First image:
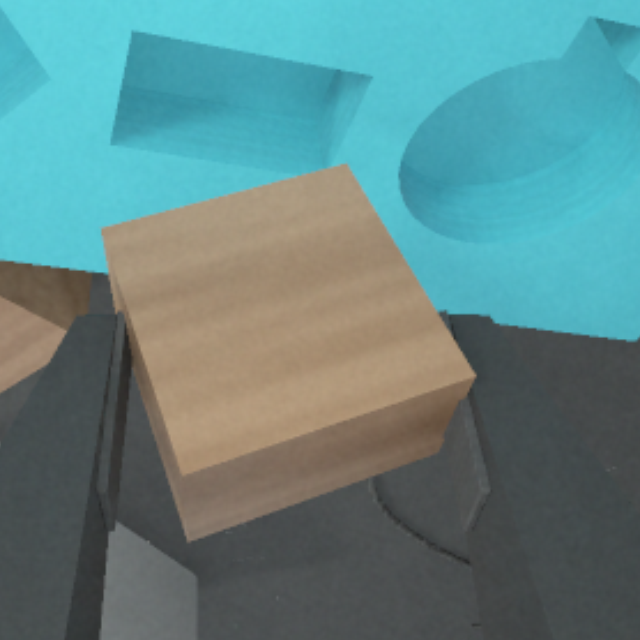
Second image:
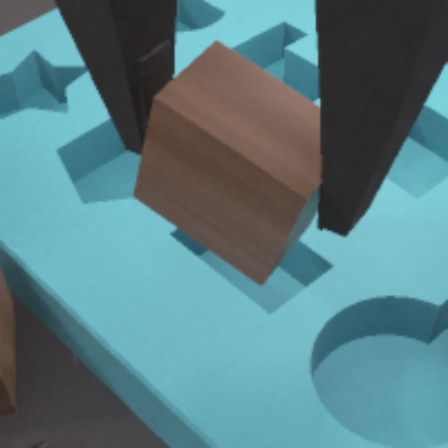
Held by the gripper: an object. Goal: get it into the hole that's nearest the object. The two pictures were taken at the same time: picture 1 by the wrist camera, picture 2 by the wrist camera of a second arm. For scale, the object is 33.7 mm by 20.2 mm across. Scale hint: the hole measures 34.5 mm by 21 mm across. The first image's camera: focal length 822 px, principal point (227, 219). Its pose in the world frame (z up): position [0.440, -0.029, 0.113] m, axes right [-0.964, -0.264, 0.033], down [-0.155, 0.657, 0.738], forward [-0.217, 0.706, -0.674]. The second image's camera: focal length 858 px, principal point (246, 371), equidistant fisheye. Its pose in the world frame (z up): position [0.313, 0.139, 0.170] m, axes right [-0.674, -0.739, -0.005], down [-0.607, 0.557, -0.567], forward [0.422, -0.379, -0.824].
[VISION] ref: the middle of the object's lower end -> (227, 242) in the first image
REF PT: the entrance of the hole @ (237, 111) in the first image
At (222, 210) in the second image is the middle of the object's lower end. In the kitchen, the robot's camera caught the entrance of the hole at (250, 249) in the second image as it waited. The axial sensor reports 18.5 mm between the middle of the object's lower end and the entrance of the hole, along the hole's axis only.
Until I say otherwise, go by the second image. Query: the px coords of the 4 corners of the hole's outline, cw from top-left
(169, 234), (233, 192), (334, 266), (270, 314)
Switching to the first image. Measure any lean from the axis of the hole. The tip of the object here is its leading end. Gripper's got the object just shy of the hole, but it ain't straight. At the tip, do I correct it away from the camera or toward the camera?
Away
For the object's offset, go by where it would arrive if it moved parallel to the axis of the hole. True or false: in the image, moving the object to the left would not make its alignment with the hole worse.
False
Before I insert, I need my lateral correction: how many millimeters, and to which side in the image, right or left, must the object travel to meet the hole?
2 mm, right
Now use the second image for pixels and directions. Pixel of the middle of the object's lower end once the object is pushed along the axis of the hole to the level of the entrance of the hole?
(224, 267)
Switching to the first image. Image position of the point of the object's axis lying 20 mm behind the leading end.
(281, 363)
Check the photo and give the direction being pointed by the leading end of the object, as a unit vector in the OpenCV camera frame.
[-0.34, -0.73, 0.59]
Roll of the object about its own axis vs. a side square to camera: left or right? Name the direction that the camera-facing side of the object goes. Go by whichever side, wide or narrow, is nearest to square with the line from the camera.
right
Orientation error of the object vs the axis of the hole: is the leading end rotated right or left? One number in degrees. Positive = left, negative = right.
+18
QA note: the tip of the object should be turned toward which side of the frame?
Right
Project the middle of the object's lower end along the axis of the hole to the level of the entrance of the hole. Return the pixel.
(223, 151)
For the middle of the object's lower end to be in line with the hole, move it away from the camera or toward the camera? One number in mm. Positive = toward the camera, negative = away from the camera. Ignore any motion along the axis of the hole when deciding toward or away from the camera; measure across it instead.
+8
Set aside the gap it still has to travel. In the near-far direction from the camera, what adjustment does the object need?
Move it nearer the camera.
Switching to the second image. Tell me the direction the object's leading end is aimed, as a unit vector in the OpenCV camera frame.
[-0.22, 0.37, 0.90]
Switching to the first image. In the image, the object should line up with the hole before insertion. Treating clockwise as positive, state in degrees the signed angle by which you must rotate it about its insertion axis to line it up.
+14°
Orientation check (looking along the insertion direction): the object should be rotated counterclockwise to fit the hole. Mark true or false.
False
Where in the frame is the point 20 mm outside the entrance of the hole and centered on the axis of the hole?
(243, 211)
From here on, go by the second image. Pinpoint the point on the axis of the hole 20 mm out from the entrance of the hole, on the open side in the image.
(250, 187)
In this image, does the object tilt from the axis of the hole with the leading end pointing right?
no
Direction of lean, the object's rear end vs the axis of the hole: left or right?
right
